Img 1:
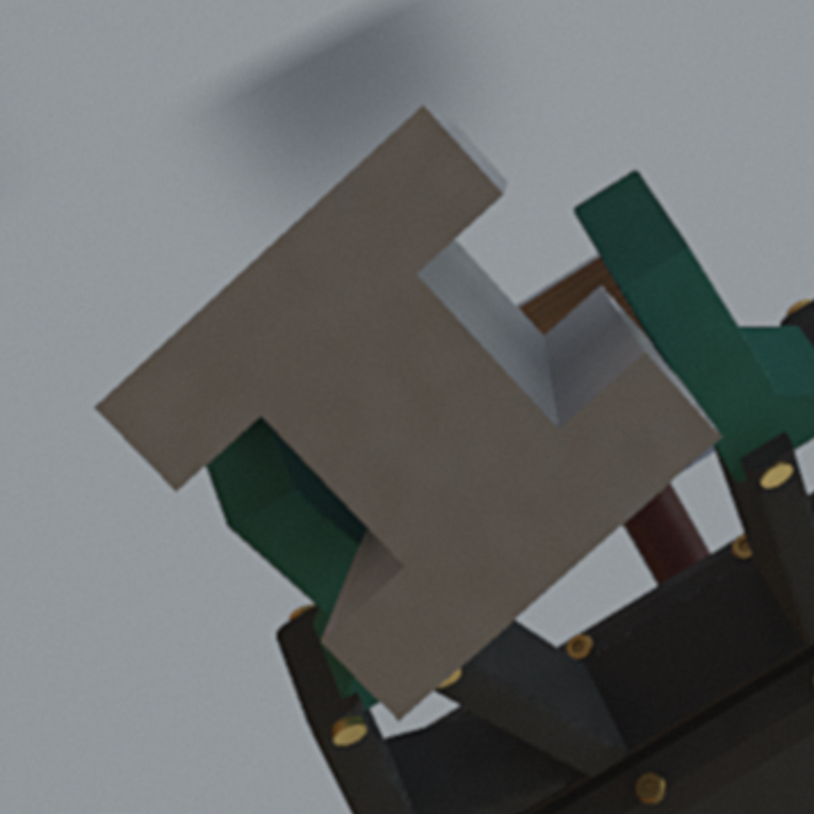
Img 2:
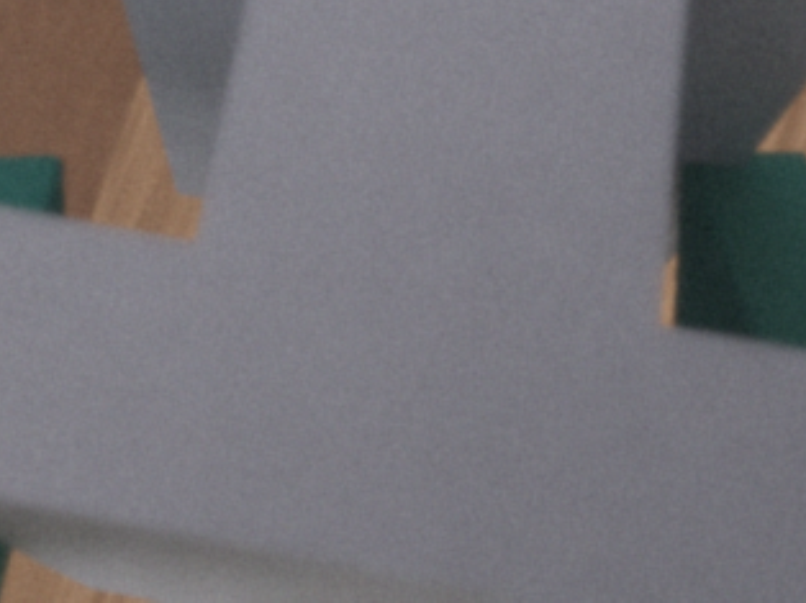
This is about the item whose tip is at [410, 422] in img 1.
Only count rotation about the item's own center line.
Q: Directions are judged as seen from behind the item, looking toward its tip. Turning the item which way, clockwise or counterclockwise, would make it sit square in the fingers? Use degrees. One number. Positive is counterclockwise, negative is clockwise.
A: 10.2

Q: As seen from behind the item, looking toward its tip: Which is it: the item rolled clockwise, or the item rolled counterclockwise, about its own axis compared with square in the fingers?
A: Clockwise

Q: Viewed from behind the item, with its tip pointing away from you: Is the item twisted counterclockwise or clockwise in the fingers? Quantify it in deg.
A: Clockwise, 10.2°

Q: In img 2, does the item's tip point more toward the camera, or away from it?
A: Away
